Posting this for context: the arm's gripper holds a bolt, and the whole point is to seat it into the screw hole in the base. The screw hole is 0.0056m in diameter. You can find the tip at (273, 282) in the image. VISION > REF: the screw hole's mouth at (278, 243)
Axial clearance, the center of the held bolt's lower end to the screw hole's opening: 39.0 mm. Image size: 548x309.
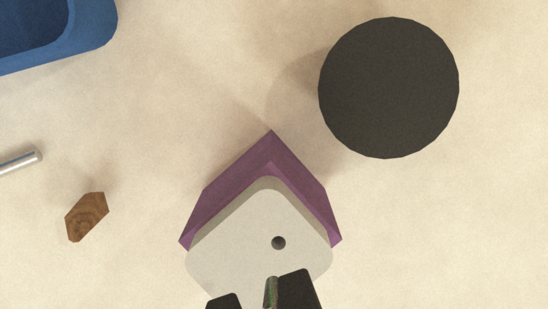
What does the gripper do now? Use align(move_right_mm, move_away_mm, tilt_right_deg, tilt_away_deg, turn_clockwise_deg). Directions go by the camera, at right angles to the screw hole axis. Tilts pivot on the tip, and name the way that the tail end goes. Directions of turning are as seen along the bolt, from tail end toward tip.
align(1.8, 2.0, 2, 0, 0)
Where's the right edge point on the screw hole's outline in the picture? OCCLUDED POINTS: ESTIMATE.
(285, 243)
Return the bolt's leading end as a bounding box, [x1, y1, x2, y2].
[265, 275, 281, 290]
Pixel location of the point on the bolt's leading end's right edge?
(281, 282)
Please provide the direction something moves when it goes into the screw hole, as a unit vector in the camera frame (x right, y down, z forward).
[0.00, -0.20, 0.98]
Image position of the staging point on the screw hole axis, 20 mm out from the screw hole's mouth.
(278, 264)
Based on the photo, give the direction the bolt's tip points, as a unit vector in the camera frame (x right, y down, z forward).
[0.04, -0.20, 0.98]
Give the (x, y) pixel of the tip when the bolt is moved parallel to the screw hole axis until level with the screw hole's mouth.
(273, 238)
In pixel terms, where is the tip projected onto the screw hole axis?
(279, 288)
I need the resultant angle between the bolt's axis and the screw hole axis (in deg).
2.3 deg
